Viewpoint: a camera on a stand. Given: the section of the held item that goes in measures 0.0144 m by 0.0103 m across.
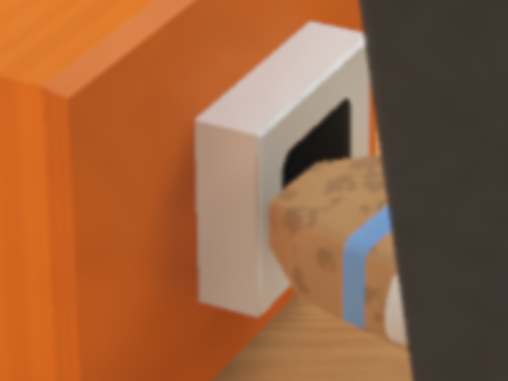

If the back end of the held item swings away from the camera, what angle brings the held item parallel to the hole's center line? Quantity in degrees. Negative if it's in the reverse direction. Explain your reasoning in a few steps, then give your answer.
If it were straight, the held item would be seen about 66° from end-on
It's seen about 61° from end-on
Its back end leans 66 - 61 = 5° towards the camera, so its tip points away from the camera
Answer: 5

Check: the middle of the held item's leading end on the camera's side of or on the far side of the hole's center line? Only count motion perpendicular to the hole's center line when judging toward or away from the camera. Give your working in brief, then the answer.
Tip at (294, 205), hole at (317, 173)
Gap along the axis ≈ 2.9 mm
Pushed straight in, it lands at (269, 198)
Its miss has a component of 40.0 px towards the camera
Scale that way ≈ 3.93 px/mm
Offset = 40.0 / 3.93 = 10.2 mm
Answer: Camera's side

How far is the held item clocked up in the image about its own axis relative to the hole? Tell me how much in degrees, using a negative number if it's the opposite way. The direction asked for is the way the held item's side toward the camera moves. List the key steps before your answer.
Across its tip, its midline runs from (294, 229) to (294, 180)
Matched to the hole, that would run from (292, 230) to (296, 179)
So it's rolled about 6° down in the image
Answer: -6

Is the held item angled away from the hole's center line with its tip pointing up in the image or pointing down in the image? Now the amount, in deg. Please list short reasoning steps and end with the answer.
Tip at (294, 205)
10 mm back along its center line: (374, 241)
If it were straight, that would be at (383, 227)
The difference has a component of 16.3 px down in the image
At about 10.13 px/mm, that's 16.3 / 10.13 = 1.6 mm
Its back end leans asin(1.6 / 10) = 9° that way, so its tip points up in the image
Answer: 9° up
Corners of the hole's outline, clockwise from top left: (284, 158), (349, 98), (348, 186), (284, 250)
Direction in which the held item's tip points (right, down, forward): [-0.83, -0.30, 0.47]
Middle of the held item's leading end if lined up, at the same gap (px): (341, 178)
